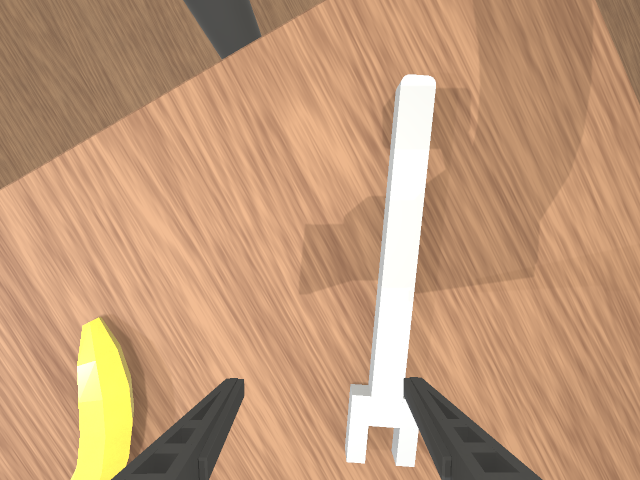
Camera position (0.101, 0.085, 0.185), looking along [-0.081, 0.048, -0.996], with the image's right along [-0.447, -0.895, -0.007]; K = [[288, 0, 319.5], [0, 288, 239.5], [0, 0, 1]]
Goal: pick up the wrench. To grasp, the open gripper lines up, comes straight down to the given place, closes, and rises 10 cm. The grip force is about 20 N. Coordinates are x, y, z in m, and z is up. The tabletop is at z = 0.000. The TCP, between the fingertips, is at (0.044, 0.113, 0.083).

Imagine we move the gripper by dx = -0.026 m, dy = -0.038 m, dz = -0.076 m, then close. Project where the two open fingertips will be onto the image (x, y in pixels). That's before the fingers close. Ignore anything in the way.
(347, 324) and (440, 324)

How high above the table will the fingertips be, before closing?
0.007 m

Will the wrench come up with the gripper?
Yes.

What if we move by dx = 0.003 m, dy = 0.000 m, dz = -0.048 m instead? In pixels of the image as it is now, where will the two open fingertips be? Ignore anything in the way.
(265, 328) and (375, 327)
